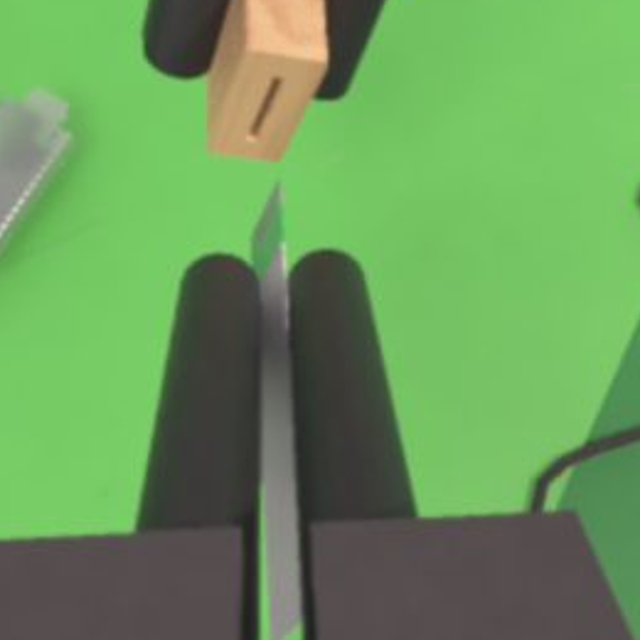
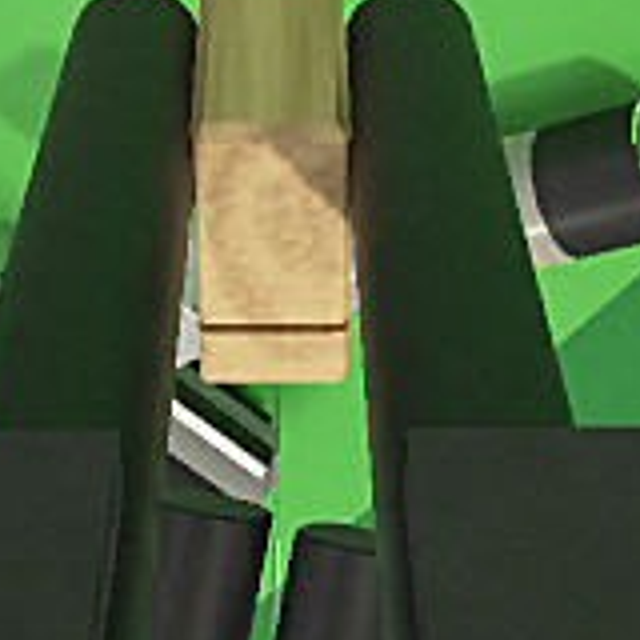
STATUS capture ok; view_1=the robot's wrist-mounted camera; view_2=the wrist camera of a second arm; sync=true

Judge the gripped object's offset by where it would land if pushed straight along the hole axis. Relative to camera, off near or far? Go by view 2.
Far
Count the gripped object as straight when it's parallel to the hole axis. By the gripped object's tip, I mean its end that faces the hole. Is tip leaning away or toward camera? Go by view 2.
away
